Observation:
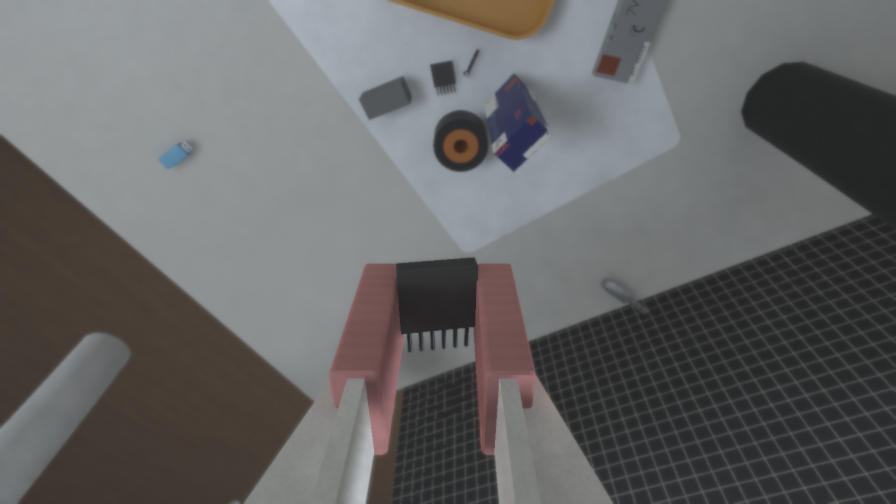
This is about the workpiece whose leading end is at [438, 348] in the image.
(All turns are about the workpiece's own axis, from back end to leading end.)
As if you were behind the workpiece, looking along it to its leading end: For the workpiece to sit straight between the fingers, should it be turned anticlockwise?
no
